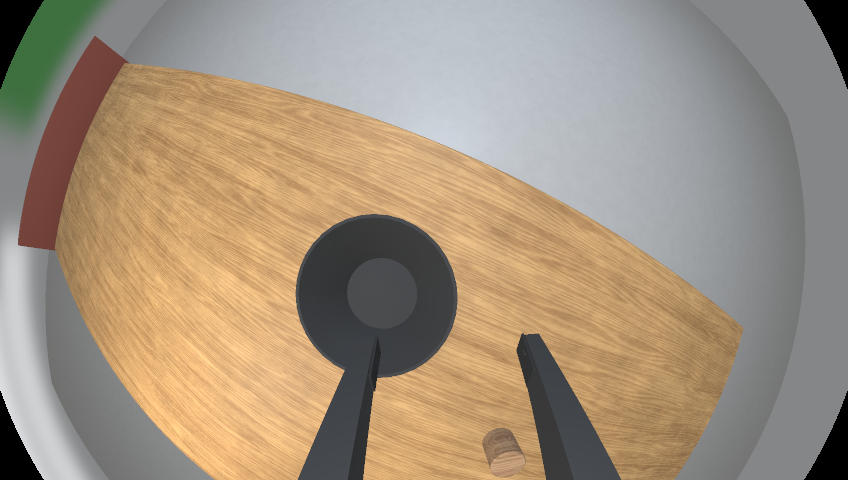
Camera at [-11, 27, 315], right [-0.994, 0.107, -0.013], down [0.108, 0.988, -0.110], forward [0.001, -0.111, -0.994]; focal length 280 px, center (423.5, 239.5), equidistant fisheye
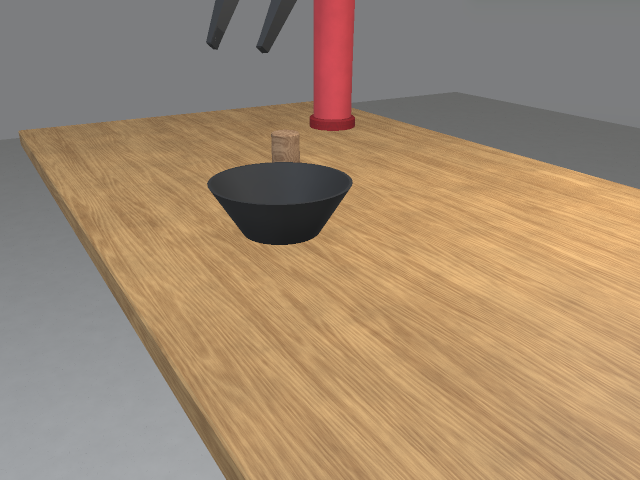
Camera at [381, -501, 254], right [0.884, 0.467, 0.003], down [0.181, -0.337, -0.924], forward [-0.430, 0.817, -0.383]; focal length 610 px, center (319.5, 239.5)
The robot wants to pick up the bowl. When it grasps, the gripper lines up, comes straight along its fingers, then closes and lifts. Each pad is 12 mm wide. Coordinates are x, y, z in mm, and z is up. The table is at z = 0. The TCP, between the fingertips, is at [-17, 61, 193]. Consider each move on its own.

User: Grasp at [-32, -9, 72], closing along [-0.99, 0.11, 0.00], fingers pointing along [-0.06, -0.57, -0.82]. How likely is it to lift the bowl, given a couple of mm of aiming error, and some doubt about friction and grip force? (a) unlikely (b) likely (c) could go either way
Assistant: a

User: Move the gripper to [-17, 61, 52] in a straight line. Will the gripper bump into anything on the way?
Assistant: No
